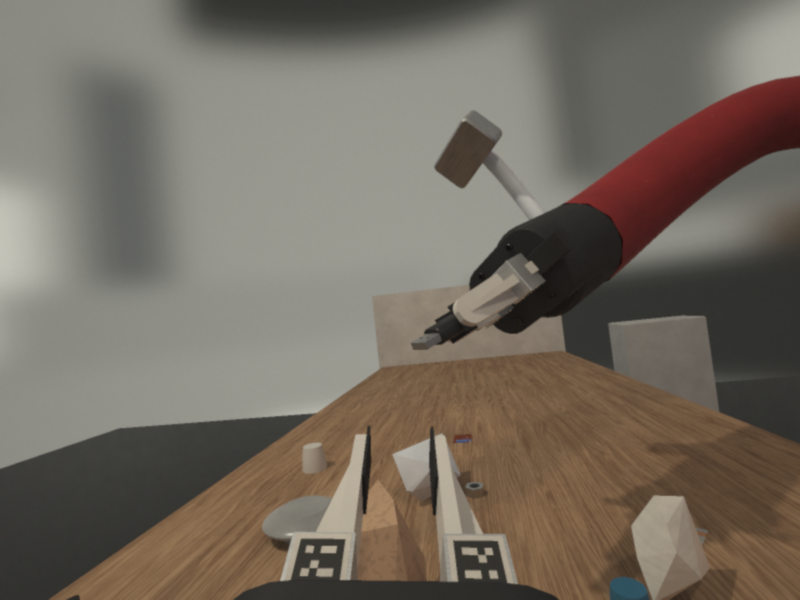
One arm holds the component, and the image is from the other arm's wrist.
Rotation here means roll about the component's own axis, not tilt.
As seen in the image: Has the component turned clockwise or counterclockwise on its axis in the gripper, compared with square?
Clockwise
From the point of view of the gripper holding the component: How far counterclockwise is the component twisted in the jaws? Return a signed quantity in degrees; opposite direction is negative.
28
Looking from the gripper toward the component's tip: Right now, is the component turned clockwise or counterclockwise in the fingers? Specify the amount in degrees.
Counterclockwise, 28°
